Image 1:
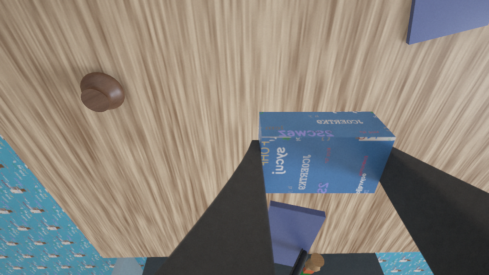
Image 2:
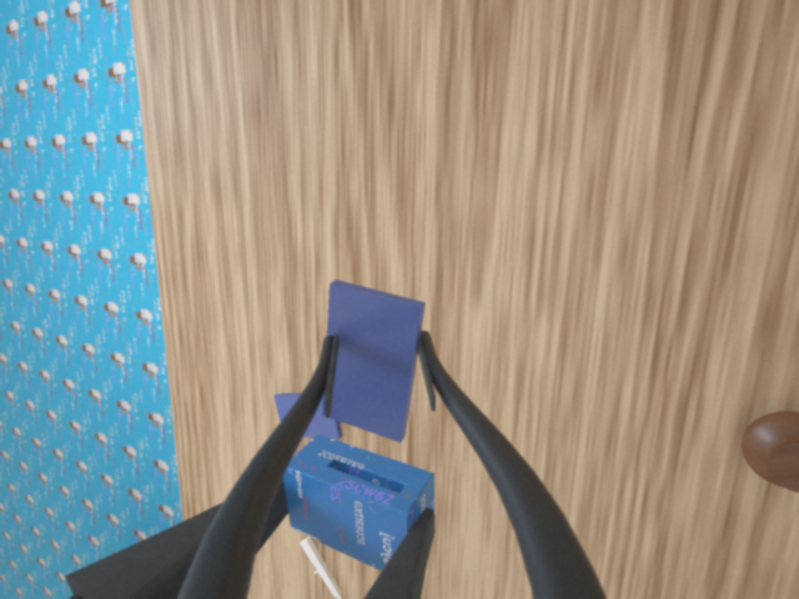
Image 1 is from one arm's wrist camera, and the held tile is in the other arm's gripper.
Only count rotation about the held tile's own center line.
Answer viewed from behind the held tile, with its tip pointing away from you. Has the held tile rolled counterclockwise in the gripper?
no
